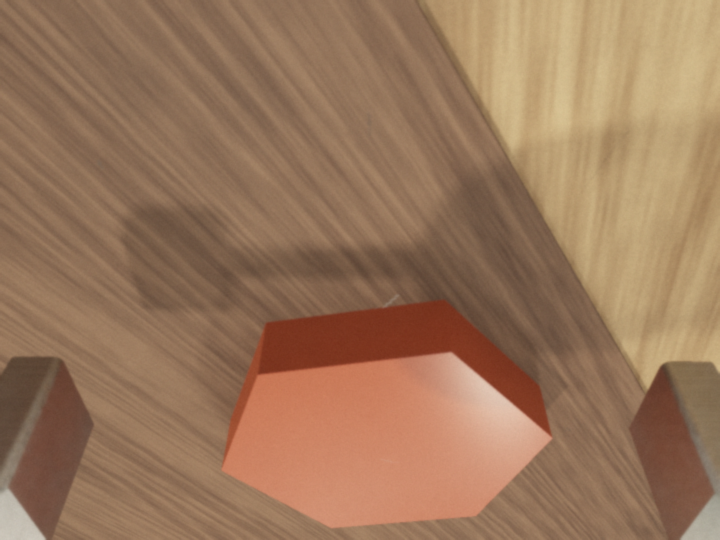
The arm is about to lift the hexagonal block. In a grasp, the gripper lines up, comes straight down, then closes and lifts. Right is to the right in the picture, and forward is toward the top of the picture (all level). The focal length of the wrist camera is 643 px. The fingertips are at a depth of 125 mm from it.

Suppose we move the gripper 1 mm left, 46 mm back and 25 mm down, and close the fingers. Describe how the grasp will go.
It's held firmly, and lifts cleanly.
